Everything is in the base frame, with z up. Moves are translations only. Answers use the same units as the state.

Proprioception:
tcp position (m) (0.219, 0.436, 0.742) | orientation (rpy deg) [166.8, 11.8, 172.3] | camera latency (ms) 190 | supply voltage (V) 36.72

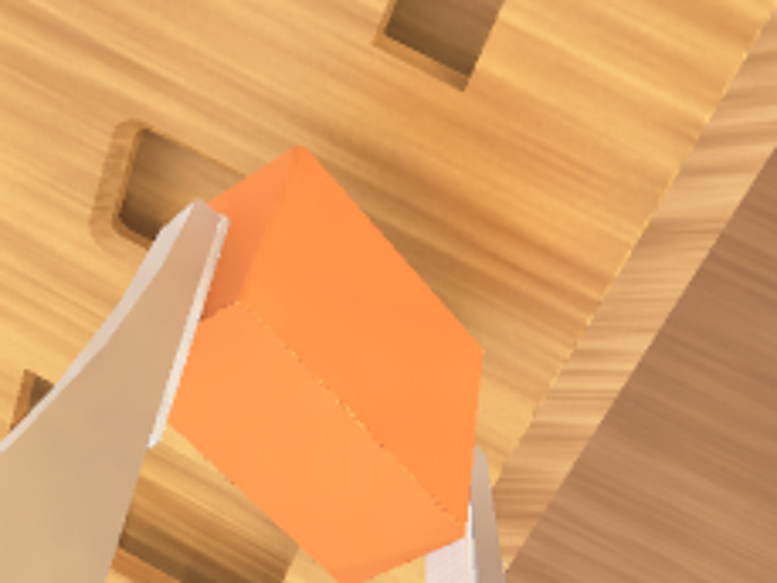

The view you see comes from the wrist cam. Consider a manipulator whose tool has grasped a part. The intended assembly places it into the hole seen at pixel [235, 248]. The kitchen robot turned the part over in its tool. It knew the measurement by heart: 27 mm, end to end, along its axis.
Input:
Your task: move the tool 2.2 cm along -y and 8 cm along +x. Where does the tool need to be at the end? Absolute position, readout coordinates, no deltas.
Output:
(0.299, 0.414, 0.742)

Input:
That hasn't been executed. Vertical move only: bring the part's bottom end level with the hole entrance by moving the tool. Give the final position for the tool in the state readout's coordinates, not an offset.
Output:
(0.219, 0.436, 0.733)
